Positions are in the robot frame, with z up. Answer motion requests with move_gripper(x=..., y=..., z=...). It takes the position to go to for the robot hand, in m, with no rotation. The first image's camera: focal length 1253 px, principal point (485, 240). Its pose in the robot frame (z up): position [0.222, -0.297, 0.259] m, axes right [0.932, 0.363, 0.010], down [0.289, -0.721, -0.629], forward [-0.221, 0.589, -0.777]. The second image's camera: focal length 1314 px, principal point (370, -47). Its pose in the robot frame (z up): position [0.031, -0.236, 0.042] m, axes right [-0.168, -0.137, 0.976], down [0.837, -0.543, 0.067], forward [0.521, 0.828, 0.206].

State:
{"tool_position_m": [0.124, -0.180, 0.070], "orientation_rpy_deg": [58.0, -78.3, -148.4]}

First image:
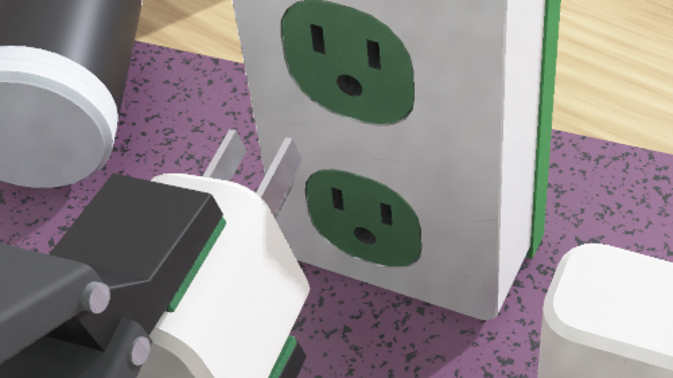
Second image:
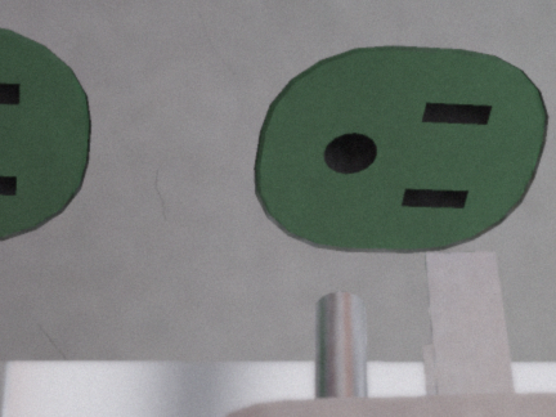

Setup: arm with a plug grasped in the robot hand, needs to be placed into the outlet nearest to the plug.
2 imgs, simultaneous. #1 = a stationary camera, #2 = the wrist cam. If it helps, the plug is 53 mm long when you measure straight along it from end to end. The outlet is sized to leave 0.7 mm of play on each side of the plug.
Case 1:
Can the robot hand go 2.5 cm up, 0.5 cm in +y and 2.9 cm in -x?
move_gripper(x=0.095, y=-0.175, z=0.095)
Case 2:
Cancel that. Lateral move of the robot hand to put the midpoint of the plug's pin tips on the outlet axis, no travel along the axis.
move_gripper(x=0.128, y=-0.180, z=0.075)
